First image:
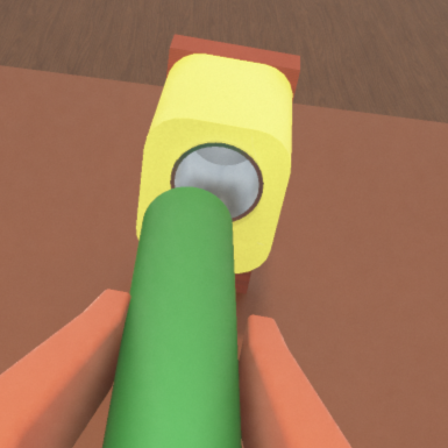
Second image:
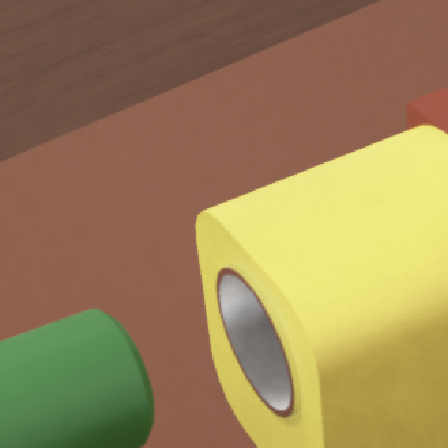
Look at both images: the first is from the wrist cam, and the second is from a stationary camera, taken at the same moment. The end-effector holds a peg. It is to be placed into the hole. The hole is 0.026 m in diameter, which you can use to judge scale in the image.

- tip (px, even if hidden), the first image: [187, 224]
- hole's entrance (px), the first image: [216, 184]
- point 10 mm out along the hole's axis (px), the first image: [213, 202]
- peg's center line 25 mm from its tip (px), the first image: [184, 271]
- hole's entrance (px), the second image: [253, 342]
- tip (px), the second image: [125, 373]
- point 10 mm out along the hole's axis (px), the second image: [204, 363]
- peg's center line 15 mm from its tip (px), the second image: [47, 403]
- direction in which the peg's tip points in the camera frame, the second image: [0.86, -0.26, 0.44]
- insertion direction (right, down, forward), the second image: [0.89, -0.33, 0.33]
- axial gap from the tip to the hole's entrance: 22.7 mm
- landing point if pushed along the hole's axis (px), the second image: [237, 325]
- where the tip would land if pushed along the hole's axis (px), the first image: [196, 183]
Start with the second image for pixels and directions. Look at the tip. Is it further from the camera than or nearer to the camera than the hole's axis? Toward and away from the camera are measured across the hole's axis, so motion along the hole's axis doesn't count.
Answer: further
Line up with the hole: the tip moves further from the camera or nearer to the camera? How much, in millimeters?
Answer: 4.9 mm nearer
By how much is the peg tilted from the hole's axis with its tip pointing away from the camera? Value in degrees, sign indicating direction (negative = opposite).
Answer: 8
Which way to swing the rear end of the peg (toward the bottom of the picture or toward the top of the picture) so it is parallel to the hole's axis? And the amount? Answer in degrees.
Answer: 2° down
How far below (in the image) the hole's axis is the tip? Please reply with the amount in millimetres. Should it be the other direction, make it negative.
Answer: -4.0
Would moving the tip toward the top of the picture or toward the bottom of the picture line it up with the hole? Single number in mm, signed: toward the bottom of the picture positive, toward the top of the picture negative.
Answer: 4.0
